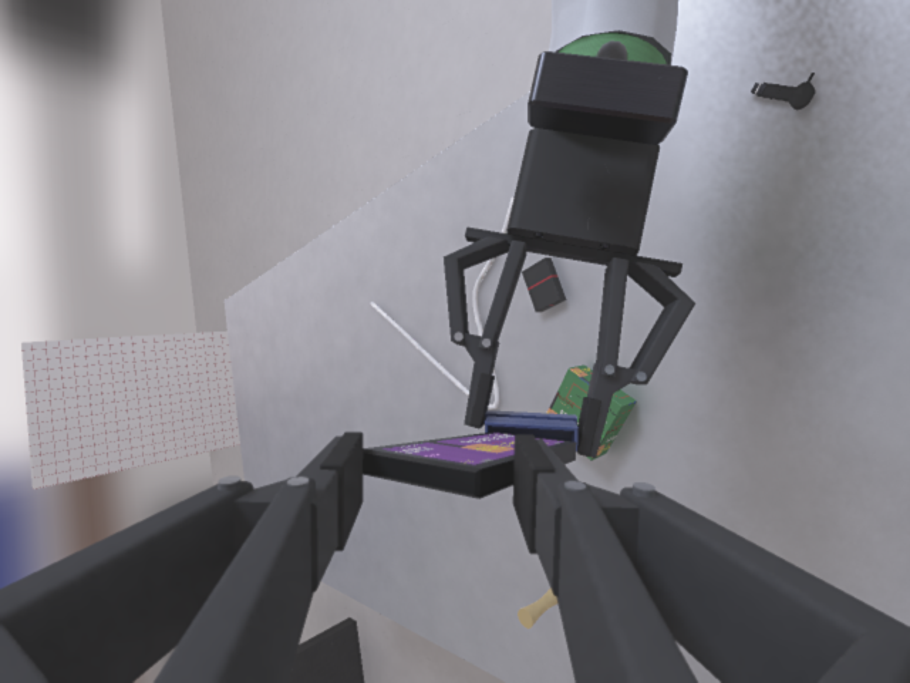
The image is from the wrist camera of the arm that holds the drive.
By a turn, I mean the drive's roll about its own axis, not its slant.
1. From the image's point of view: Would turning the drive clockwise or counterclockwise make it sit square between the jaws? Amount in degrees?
3 degrees counterclockwise
